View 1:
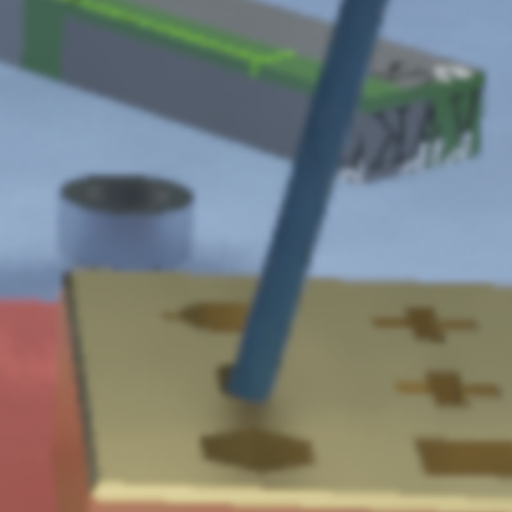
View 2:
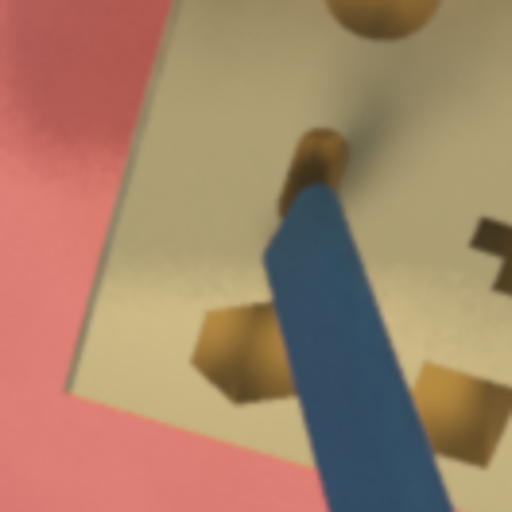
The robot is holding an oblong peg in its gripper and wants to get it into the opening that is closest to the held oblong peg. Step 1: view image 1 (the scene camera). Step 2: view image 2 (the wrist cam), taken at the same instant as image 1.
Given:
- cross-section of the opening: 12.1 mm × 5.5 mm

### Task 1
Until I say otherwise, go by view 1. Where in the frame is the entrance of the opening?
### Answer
[241, 381]

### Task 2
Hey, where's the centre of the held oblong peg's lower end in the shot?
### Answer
[250, 388]

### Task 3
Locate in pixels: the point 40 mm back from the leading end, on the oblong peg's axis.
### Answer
[349, 55]

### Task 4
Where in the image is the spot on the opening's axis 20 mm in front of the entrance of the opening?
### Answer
[252, 215]

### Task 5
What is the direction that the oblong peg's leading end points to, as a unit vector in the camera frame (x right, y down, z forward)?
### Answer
[-0.23, 0.94, 0.25]

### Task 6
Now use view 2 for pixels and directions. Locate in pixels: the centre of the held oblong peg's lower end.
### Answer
[300, 231]

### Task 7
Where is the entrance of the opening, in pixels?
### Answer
[313, 180]

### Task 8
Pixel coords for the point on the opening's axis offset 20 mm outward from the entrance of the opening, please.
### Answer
[294, 276]

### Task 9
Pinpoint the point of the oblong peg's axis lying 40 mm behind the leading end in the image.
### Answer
[371, 457]

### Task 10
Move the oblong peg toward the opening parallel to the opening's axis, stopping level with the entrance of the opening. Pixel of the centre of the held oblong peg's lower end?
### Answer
[301, 226]

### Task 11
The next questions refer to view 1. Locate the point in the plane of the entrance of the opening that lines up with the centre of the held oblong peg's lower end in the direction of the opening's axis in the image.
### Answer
[249, 398]

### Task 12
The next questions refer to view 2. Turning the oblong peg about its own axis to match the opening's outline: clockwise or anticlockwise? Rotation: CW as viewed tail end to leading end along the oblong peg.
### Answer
Anticlockwise

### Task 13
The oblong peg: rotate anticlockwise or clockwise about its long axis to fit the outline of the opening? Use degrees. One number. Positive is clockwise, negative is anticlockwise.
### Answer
-13

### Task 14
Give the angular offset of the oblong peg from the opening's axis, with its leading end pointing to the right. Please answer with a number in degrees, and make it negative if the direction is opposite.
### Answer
-13

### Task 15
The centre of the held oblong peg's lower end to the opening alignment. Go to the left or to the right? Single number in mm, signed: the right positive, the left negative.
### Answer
0

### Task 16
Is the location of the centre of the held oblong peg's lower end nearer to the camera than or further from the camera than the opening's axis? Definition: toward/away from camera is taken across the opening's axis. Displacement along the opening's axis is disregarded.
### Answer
Further

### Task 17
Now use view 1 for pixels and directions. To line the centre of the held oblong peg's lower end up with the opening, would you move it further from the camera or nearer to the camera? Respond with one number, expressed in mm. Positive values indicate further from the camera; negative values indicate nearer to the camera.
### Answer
5

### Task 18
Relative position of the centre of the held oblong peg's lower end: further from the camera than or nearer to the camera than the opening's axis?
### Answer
Nearer

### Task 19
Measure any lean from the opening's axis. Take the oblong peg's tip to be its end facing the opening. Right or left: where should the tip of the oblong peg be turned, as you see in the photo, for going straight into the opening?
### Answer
right

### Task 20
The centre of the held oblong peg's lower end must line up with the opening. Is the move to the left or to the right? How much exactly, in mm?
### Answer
Left, 1 mm
